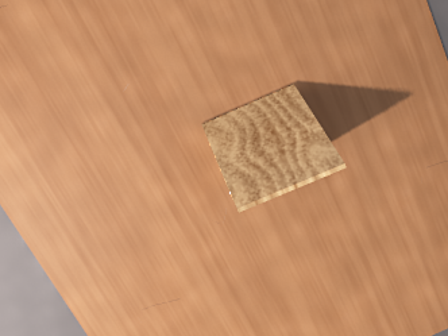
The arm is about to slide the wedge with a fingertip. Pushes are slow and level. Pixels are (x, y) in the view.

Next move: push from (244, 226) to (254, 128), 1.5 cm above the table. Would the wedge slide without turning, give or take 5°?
No
